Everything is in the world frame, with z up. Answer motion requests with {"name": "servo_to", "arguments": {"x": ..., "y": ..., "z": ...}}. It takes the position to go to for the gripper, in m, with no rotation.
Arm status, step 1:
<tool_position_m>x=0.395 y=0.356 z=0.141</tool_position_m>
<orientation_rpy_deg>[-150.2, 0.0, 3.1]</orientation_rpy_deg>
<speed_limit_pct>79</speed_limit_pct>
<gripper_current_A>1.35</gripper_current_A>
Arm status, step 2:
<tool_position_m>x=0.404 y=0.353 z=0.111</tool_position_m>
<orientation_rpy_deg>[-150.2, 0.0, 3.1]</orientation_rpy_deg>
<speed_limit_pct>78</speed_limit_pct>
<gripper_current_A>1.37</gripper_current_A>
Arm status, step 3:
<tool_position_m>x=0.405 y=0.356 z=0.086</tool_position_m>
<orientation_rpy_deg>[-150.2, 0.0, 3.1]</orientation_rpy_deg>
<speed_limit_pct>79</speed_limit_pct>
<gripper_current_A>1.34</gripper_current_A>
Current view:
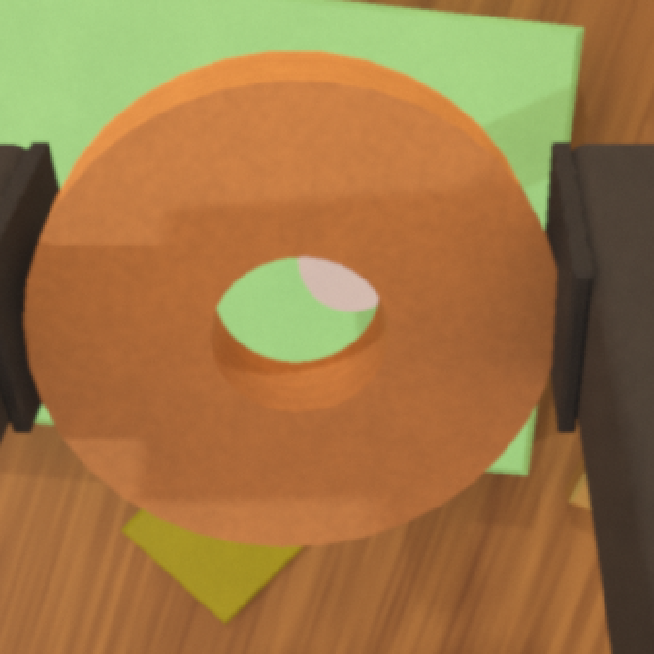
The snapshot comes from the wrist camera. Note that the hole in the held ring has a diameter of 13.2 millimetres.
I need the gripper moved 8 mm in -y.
{"name": "servo_to", "arguments": {"x": 0.405, "y": 0.348, "z": 0.086}}
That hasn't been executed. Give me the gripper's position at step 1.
x=0.395 y=0.356 z=0.141
